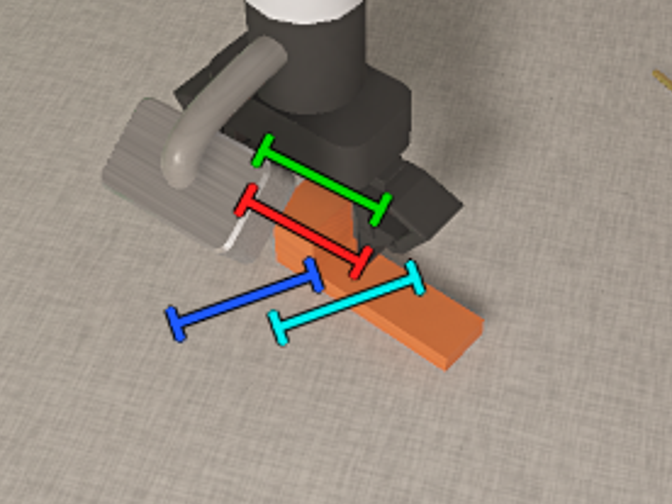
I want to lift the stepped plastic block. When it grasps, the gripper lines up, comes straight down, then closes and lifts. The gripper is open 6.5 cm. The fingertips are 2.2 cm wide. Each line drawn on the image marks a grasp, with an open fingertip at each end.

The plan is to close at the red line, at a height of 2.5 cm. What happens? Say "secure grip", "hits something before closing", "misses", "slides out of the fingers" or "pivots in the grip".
secure grip
